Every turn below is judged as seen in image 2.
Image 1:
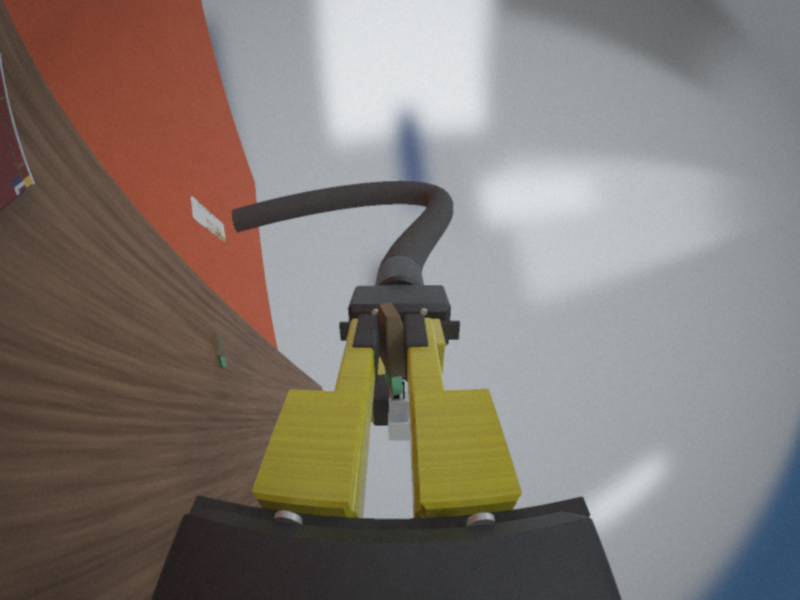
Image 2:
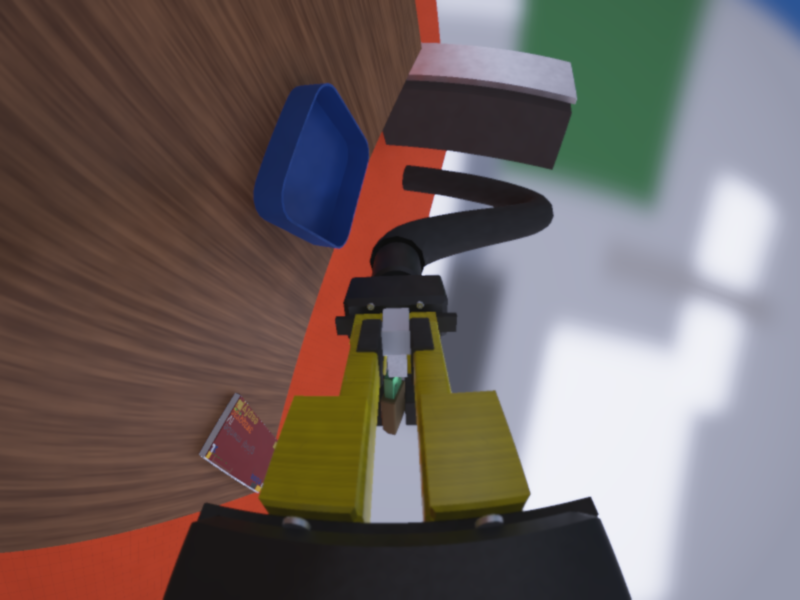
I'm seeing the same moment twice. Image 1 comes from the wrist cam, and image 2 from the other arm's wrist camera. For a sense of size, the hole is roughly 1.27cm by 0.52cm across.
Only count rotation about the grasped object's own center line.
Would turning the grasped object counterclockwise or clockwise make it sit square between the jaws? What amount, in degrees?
17° counterclockwise
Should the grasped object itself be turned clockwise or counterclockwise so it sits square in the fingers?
counterclockwise
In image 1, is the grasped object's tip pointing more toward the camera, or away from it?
away
